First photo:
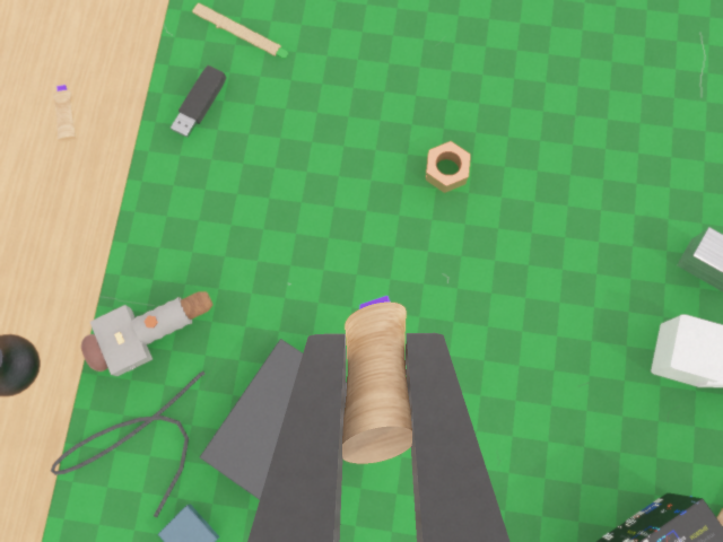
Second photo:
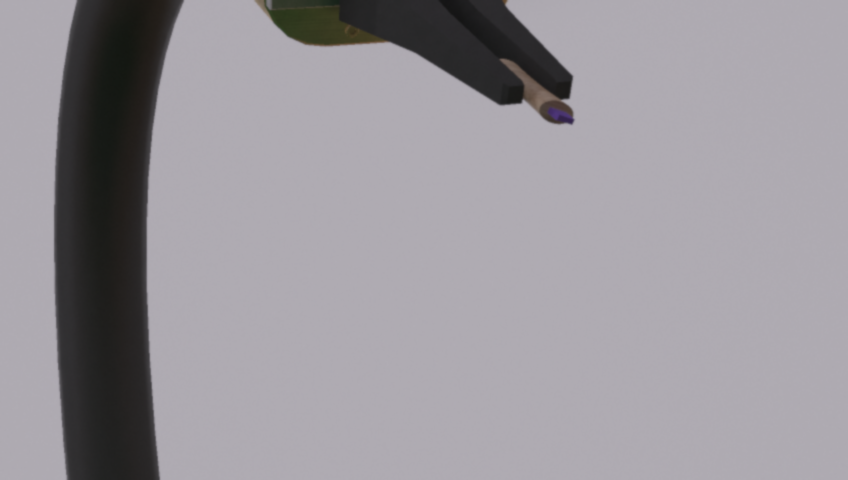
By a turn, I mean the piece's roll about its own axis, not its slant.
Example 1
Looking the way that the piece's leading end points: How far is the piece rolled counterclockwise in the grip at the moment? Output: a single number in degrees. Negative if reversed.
21

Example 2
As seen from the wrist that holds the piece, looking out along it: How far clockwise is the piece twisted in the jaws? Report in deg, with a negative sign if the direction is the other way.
-21

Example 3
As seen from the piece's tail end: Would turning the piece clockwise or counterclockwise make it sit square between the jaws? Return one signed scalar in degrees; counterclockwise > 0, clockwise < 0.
-21

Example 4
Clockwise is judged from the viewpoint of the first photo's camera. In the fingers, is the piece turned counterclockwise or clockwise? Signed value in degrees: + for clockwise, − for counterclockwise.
-21

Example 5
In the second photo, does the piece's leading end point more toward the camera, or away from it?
Toward
